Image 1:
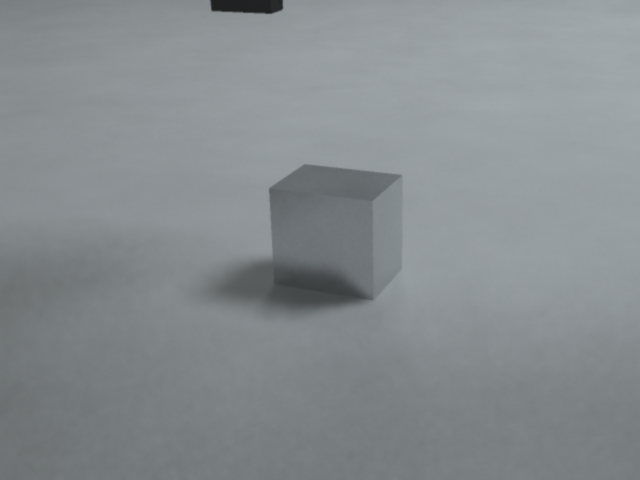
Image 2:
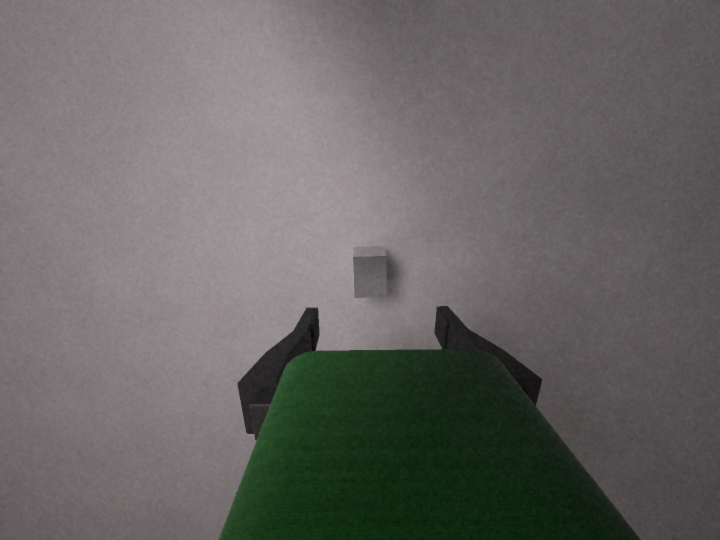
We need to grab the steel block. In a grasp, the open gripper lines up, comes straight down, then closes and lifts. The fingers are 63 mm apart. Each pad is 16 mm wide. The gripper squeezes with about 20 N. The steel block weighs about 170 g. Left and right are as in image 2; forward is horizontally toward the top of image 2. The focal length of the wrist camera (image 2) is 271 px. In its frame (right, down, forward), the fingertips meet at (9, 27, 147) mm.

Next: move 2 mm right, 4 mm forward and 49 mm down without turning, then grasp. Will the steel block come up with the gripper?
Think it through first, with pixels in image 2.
Open fingertips: (330, 280) and (418, 280)
Their height above the table: 34 mm
Way in: clear.
Between the pads: nothing. They close 4 mm short of it.
Answer: No

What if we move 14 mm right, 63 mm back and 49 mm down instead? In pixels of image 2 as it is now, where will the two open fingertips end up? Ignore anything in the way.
(349, 361) and (429, 360)

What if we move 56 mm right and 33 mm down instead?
(410, 295) and (505, 294)
